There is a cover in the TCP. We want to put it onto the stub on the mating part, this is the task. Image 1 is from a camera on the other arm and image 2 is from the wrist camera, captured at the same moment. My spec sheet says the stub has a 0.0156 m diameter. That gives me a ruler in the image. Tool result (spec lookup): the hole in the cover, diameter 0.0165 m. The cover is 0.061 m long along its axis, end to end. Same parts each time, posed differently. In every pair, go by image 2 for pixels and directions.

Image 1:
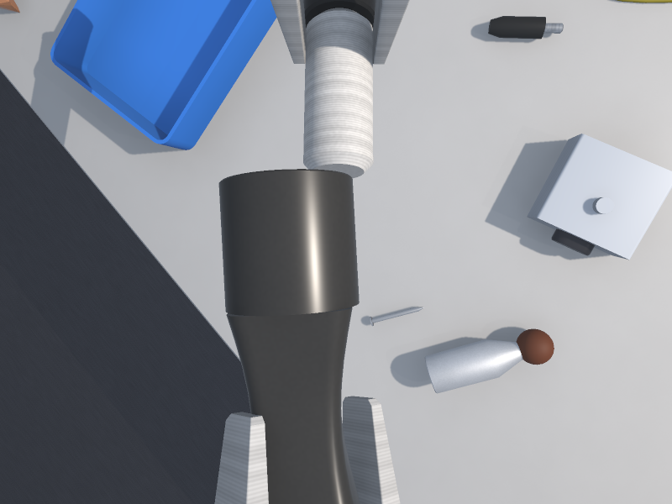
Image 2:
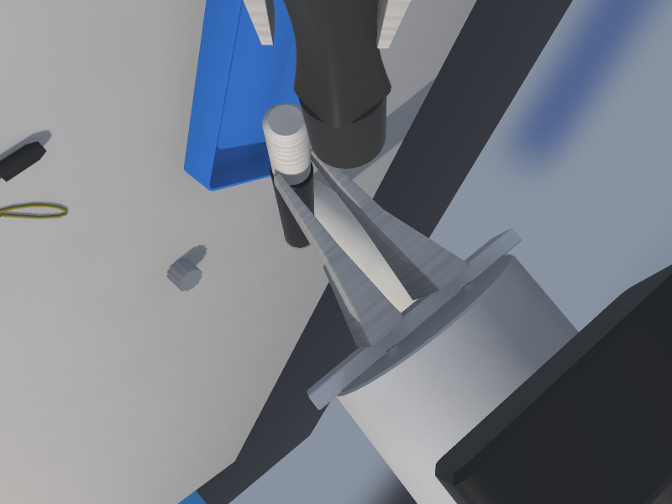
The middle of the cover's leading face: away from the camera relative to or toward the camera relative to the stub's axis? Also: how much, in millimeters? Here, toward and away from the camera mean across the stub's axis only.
10.5 mm toward
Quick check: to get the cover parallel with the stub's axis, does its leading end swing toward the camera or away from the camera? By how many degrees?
3.8° away
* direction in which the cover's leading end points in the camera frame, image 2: [0.10, 0.34, 0.93]

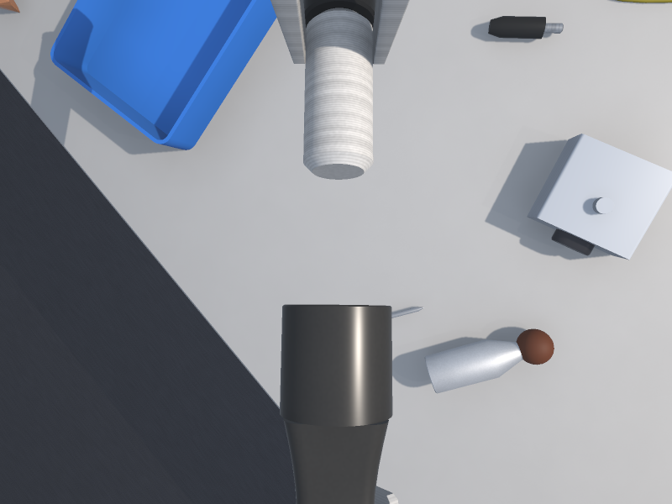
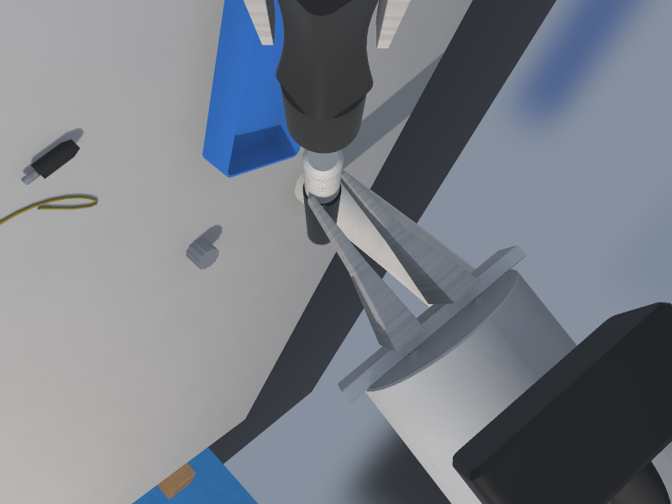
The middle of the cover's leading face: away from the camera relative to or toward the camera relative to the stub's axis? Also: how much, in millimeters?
0.0 mm
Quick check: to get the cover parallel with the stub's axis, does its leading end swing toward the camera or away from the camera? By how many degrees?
0.0°
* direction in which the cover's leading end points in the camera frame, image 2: [-0.03, 0.20, 0.98]

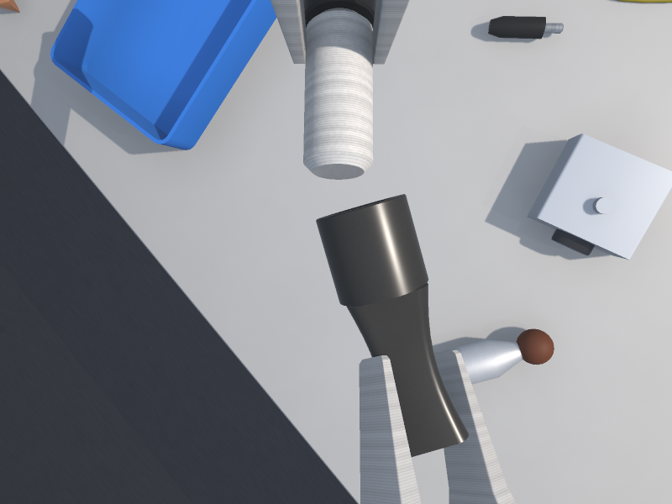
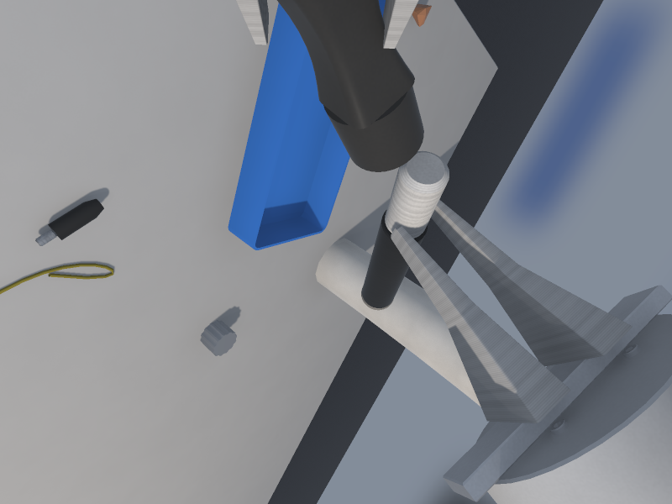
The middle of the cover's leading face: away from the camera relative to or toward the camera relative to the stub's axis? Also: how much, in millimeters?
2.8 mm away
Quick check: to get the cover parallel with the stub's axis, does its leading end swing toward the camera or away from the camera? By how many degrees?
6.7° toward
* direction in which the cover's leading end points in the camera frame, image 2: [0.33, 0.39, 0.86]
